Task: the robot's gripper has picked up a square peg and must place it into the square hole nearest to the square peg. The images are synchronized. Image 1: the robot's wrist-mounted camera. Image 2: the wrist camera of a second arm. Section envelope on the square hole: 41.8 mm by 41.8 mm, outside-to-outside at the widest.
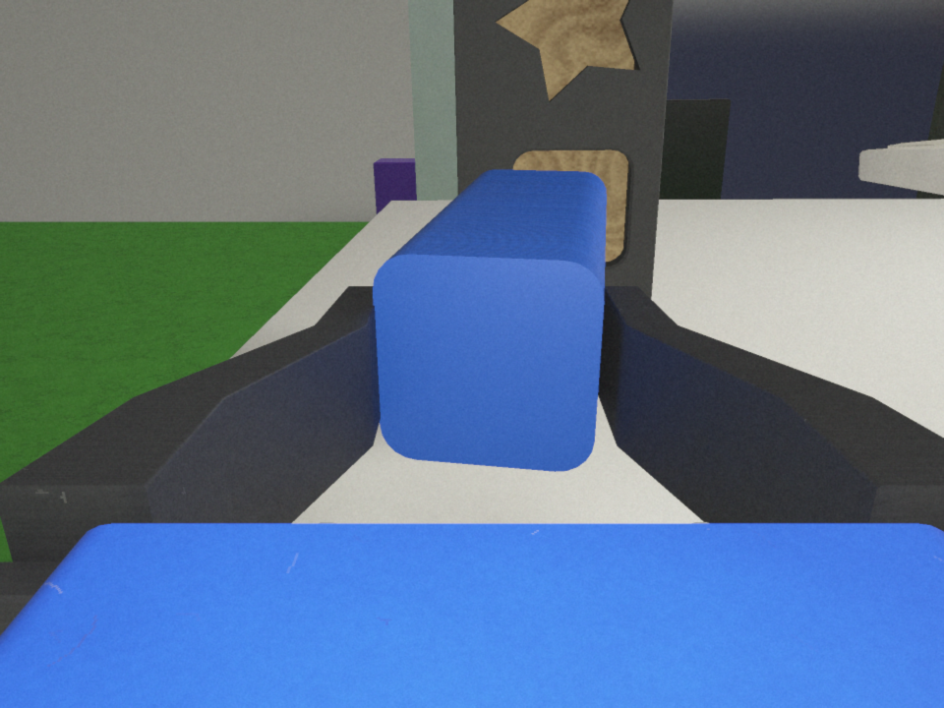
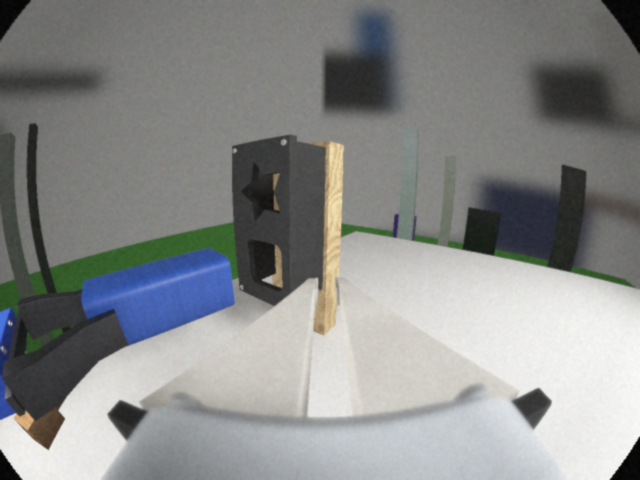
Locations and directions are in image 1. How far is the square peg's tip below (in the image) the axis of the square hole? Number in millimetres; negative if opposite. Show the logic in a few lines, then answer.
Tip at (537, 237), square hole at (570, 210)
Gap along the axis ≈ 38.0 mm
Pushed straight in, it lands at (536, 214)
Its miss has a component of 3.9 px down in the image
Scale that way ≈ 2.78 px/mm
Offset = 3.9 / 2.78 = 1.4 mm
=> 1.4
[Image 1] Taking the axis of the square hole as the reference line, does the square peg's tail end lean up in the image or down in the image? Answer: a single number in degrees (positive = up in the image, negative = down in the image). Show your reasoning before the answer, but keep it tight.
Tip at (537, 237)
50 mm back along its center line: (519, 281)
If it were straight, that would be at (539, 281)
The difference has a component of 0.9 px down in the image
At about 3.84 px/mm, that's 0.9 / 3.84 = 0.2 mm
Its tail end leans asin(0.2 / 50) = 0° that way
=> 0
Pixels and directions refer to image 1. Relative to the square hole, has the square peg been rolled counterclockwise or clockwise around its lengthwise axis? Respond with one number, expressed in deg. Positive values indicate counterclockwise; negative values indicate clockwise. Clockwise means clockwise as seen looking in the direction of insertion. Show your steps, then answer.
Across its tip, its midline runs from (472, 235) to (603, 239)
Matched to the square hole, that would run from (472, 236) to (603, 238)
So it's rolled about 1° clockwise
=> -1
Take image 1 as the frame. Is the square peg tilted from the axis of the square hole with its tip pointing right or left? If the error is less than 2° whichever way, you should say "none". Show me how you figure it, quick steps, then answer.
Tip at (537, 237)
50 mm back along its center line: (519, 281)
If it were straight, that would be at (539, 281)
The difference has a component of 19.7 px left
At about 3.98 px/mm, that's 19.7 / 3.98 = 4.9 mm
Its tail end leans asin(4.9 / 50) = 6° that way, so its tip points right
=> right
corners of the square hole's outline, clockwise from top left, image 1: (512, 151), (633, 150), (625, 267), (512, 267)
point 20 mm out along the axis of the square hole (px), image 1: (573, 221)
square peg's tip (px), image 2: (219, 276)
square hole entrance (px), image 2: (263, 265)
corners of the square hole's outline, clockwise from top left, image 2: (246, 238), (280, 246), (282, 293), (250, 280)
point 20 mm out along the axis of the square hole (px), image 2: (245, 271)
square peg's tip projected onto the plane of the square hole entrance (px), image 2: (254, 263)
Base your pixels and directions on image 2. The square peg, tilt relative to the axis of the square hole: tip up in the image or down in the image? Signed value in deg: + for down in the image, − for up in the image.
2
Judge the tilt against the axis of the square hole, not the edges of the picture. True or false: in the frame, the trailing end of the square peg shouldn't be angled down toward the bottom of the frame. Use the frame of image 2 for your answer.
False
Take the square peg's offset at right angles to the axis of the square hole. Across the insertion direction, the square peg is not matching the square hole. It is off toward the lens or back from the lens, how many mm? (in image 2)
Back from the lens, 11.5 mm.
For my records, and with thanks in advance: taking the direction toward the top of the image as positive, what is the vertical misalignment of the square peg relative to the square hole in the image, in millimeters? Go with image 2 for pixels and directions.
+4.3 mm
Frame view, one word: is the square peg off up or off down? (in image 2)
up
